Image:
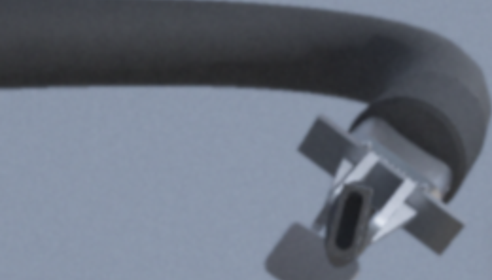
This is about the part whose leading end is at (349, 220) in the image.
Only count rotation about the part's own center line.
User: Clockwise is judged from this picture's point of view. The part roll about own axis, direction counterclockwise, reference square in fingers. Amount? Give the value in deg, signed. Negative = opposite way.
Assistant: 22.3
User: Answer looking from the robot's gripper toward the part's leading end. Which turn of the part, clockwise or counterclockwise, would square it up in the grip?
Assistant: Counterclockwise
